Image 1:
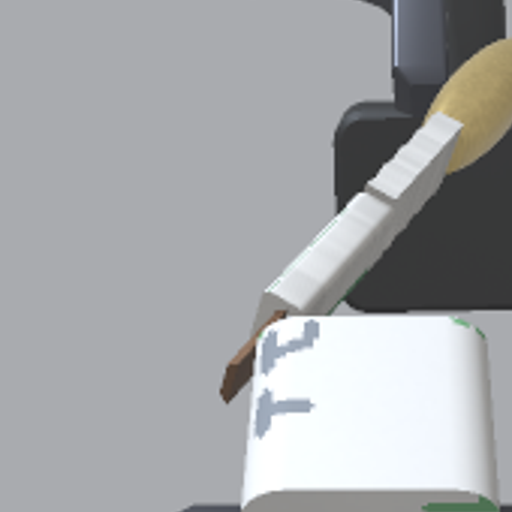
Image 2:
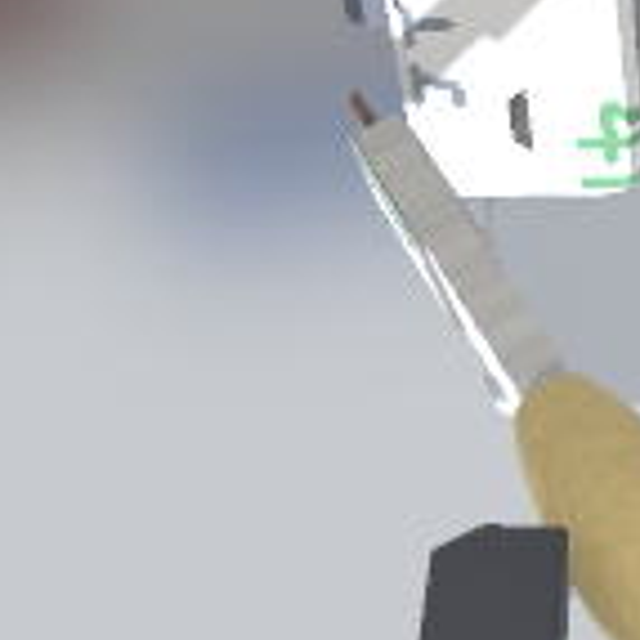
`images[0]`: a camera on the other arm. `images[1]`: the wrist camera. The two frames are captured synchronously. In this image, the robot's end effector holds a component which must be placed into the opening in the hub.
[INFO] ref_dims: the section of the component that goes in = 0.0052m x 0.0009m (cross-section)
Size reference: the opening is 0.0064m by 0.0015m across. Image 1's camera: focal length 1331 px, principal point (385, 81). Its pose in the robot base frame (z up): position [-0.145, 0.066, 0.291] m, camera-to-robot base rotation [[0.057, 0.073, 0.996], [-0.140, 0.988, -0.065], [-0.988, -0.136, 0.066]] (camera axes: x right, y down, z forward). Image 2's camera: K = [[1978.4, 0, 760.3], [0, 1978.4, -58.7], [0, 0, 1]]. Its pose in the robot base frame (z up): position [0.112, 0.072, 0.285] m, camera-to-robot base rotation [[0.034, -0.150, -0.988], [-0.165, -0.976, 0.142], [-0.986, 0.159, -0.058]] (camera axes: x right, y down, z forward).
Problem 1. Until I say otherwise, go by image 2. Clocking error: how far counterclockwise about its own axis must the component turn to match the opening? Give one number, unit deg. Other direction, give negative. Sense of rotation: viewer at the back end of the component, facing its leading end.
-14
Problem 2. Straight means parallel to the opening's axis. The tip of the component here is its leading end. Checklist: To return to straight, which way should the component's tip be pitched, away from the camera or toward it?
The tip should be pitched 19° toward the camera.
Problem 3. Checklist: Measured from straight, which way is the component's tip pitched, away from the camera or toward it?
The tip is pitched 19° away from the camera.
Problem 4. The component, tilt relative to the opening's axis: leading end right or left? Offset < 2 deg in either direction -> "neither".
left
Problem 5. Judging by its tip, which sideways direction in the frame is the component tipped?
Left
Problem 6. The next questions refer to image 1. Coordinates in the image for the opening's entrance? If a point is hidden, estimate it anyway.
(370, 377)
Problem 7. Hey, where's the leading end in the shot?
(228, 381)
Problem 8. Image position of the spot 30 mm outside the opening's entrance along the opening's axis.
(372, 129)
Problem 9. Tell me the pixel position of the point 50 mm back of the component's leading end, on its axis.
(469, 115)
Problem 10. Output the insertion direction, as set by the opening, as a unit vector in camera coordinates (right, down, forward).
[0.00, 0.63, -0.77]
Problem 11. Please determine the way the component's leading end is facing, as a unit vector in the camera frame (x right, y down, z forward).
[-0.44, 0.41, -0.80]
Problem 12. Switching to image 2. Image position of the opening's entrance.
(519, 120)
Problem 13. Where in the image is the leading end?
(363, 116)
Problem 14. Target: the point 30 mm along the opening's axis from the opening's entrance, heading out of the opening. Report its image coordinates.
(472, 431)
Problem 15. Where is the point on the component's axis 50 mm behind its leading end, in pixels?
(613, 501)
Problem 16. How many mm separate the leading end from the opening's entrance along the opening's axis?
1 mm
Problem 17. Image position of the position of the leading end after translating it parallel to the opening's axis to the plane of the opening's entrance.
(364, 111)
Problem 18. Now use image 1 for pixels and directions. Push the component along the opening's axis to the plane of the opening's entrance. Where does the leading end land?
(227, 387)
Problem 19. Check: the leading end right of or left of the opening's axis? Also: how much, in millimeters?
left, 11 mm
